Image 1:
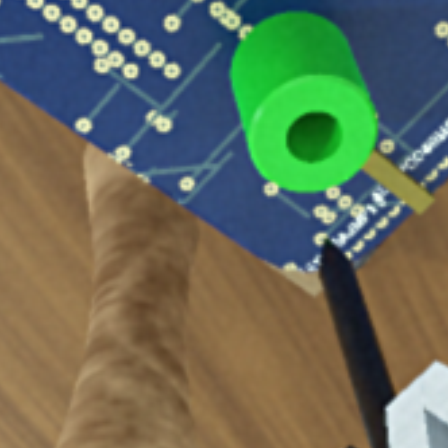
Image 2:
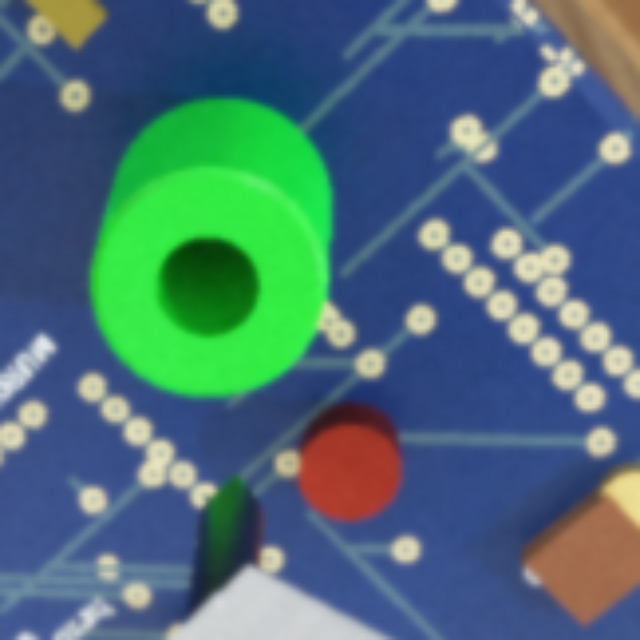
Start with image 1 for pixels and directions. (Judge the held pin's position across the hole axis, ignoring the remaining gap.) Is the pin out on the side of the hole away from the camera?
No
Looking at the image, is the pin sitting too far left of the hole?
Yes
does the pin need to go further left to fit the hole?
no
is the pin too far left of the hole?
yes
